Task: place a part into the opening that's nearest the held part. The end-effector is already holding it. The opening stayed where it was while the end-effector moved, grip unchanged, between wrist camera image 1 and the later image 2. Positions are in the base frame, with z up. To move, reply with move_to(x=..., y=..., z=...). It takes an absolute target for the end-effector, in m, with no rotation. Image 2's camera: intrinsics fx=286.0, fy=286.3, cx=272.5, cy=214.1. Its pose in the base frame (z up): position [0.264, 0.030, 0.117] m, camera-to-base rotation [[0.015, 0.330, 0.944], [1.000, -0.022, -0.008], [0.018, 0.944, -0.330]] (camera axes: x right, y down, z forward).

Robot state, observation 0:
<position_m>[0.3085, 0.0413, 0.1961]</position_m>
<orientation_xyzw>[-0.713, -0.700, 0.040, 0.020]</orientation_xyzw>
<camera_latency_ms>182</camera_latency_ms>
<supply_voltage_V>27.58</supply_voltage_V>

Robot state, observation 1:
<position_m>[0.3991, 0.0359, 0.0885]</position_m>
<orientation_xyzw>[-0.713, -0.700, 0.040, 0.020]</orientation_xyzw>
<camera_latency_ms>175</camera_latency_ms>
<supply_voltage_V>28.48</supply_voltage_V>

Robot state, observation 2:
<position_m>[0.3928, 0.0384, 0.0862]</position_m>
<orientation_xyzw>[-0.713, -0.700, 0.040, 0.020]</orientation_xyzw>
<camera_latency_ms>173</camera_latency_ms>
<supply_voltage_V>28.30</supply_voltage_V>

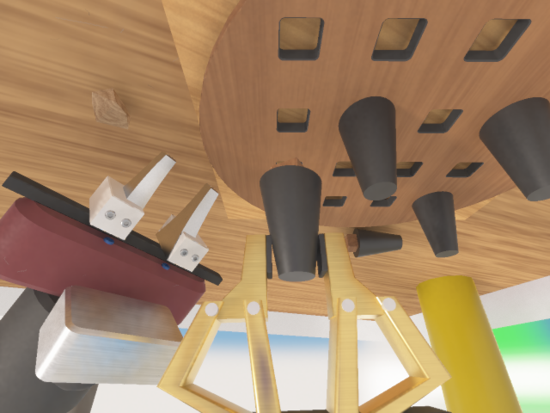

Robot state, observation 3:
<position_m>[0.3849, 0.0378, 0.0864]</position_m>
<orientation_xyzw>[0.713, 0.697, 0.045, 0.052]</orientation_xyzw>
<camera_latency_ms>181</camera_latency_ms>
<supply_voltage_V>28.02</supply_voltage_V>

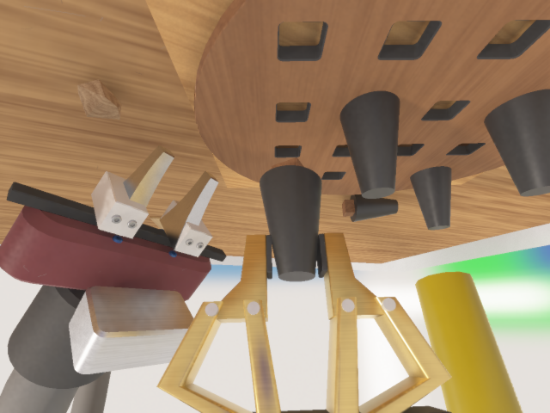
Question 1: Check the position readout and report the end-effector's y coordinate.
0.0378

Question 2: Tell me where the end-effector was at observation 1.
[0.3991, 0.0359, 0.0885]
